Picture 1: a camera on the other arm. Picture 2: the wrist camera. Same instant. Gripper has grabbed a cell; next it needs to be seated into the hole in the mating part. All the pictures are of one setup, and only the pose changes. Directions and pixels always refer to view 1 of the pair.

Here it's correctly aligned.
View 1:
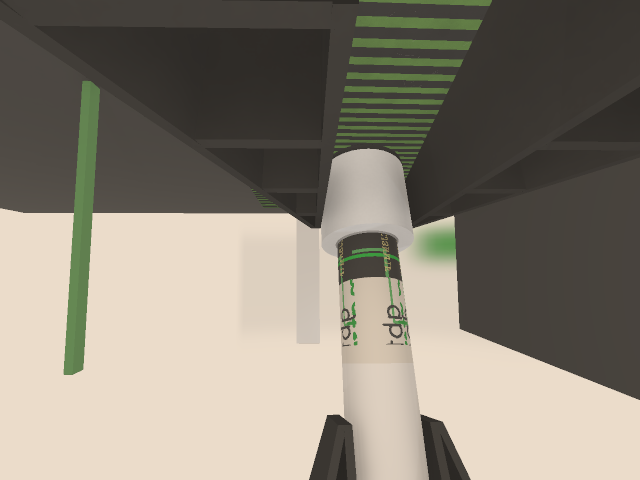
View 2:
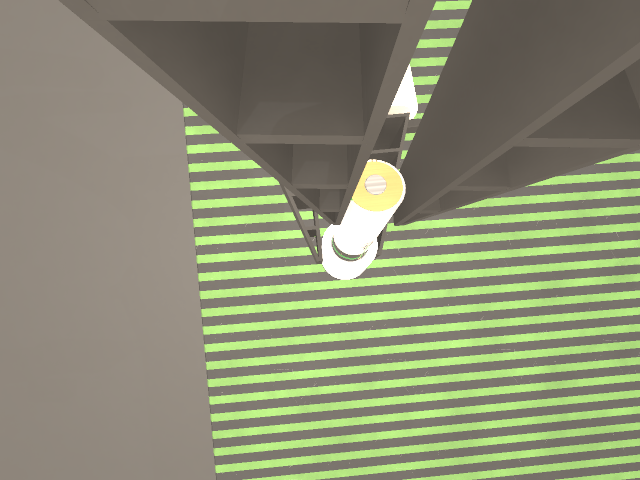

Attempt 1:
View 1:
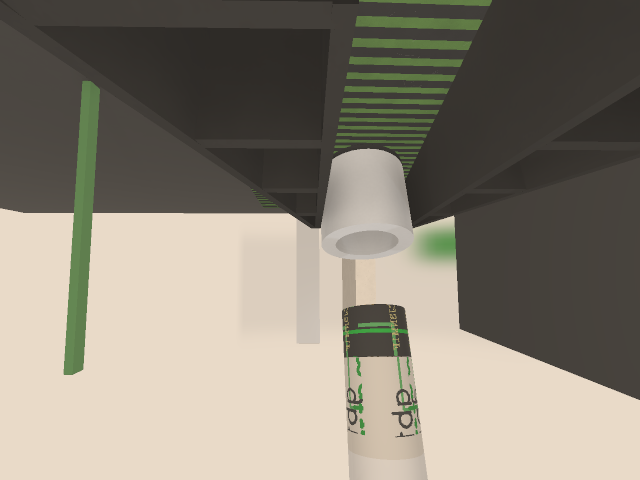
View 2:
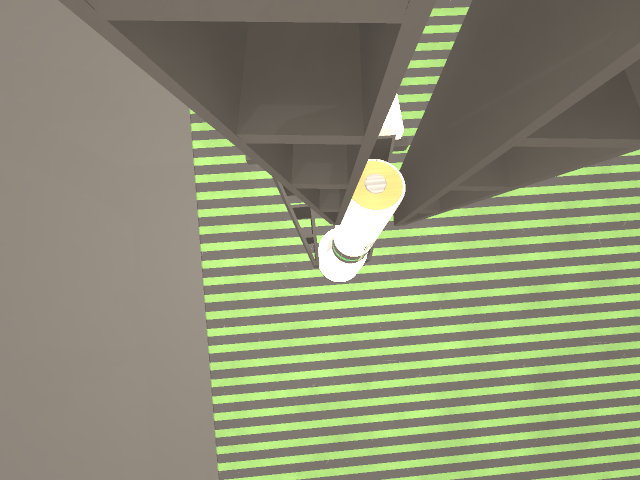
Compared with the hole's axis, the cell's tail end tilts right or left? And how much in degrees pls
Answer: 0.0°
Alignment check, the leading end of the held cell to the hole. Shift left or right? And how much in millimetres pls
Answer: 0 mm
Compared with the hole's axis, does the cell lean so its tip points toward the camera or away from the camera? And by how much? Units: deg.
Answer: 0.0°
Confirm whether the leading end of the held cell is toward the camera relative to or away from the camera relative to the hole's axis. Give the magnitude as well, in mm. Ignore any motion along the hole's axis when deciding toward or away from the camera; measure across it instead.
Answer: Away, 5 mm
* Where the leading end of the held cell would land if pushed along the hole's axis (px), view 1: (367, 248)
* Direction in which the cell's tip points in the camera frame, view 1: [-0.01, -0.92, 0.40]

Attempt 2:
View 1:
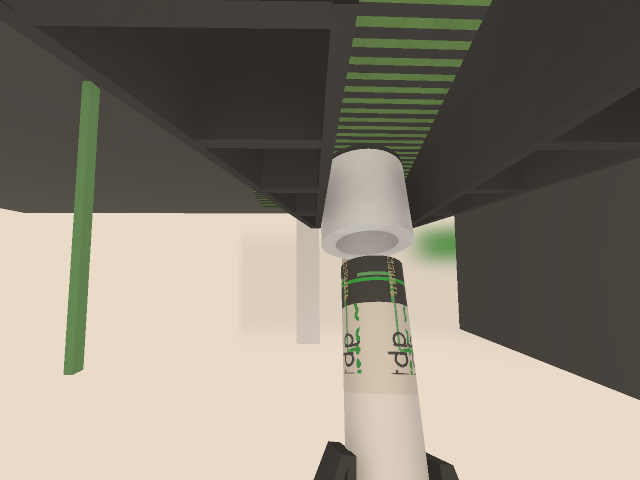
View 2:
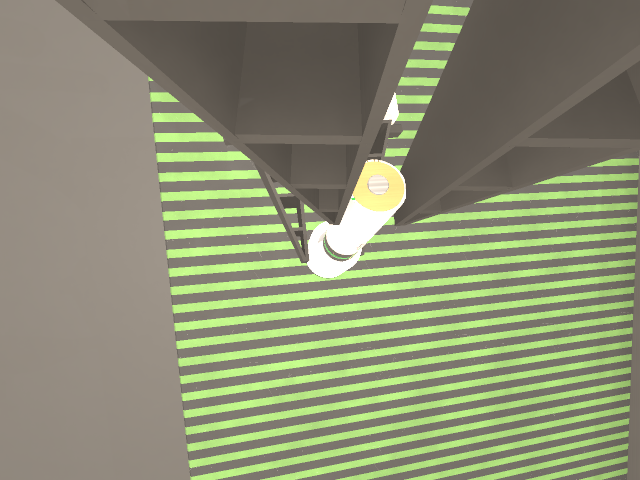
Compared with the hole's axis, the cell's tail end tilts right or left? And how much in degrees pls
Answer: Left, 0.9°
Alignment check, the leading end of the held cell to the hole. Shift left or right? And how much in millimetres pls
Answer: Left, 1 mm
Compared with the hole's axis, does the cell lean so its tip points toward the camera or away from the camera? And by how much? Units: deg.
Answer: Away, 2.5°
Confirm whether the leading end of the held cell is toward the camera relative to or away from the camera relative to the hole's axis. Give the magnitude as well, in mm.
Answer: Away, 2 mm
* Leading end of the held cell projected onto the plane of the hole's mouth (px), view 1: (369, 245)
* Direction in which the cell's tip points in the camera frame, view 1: [0.02, -0.90, 0.43]

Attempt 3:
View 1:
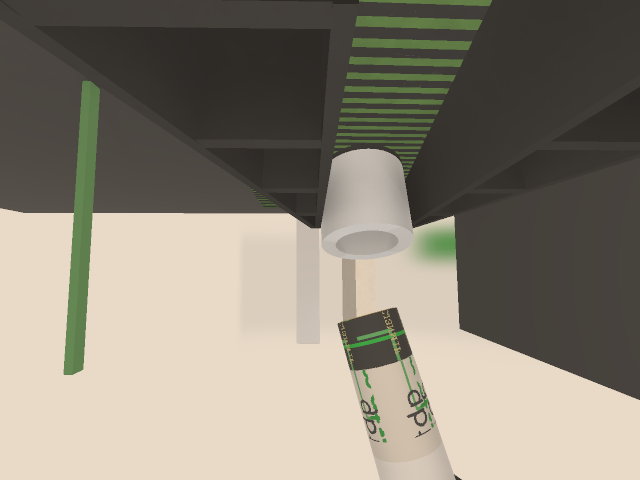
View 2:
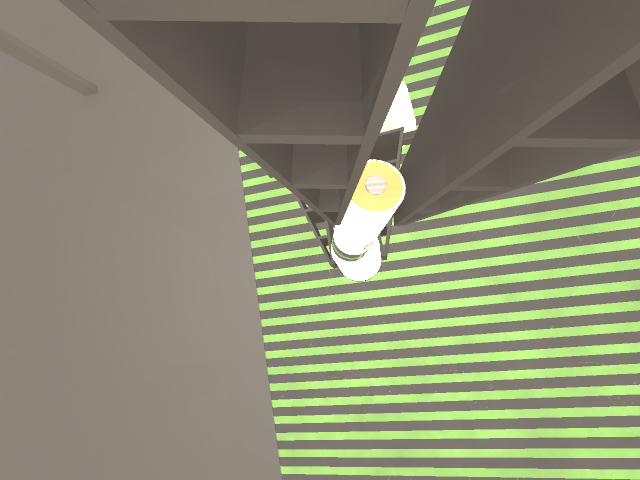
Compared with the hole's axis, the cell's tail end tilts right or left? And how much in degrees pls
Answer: Right, 12.9°
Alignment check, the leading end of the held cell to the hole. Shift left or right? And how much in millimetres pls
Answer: Right, 2 mm
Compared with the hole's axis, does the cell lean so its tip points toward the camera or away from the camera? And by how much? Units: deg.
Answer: Toward, 8.4°
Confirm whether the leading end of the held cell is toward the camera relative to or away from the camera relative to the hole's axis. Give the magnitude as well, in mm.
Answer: Away, 6 mm
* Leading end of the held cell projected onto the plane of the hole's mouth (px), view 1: (361, 250)
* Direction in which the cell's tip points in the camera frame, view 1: [-0.25, -0.92, 0.29]
